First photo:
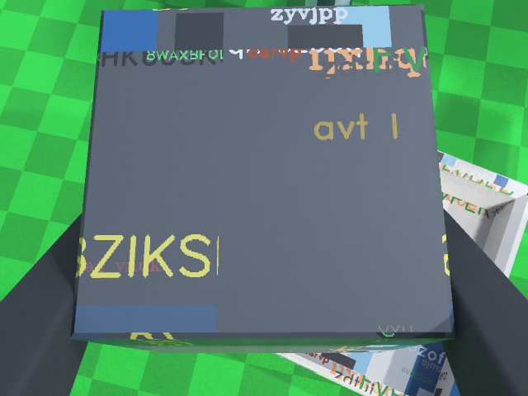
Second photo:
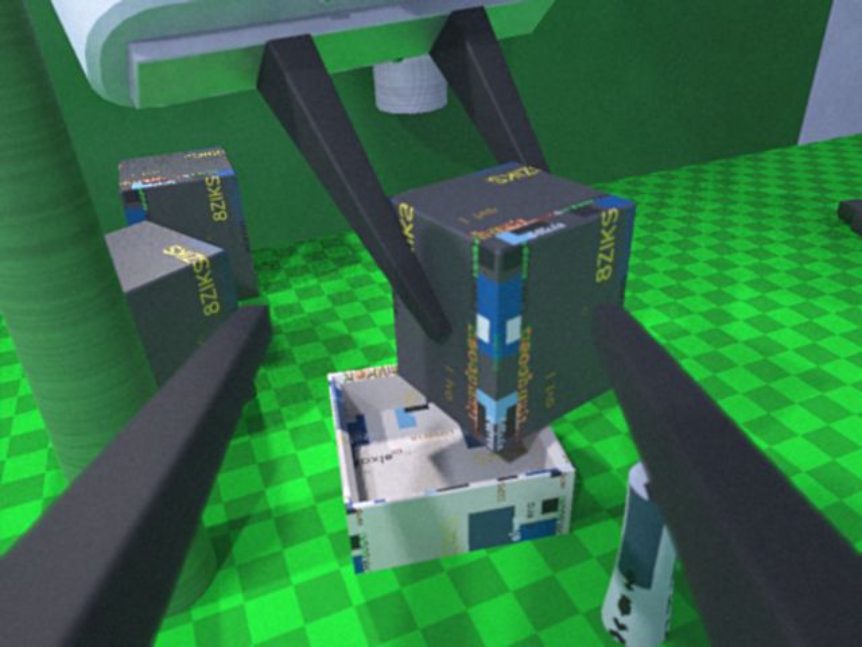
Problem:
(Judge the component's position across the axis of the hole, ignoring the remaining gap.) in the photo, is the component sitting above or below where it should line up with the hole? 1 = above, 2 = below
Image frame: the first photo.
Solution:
1
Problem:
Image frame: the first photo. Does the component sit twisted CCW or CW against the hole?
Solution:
It sits twisted 24° CCW.
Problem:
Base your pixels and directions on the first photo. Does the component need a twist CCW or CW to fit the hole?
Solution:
It needs a 24° twist CW.
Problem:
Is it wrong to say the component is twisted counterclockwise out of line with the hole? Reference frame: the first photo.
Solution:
No
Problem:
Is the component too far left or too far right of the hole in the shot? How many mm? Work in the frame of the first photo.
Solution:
Left, 23.2 mm
